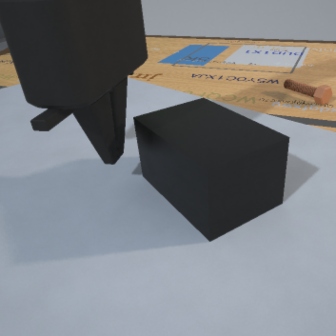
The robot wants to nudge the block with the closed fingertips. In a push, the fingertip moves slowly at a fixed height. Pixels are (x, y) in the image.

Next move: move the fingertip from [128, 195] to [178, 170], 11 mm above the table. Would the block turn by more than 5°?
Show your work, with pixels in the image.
In the image, it goes mostly right.
The center of mass is at [206, 159]. Projected to the push's height, it's at [207, 176].
The push's line passes above the center of mass.
Pushing right, above the center of mass, turns it clockwise.
Answer: Yes
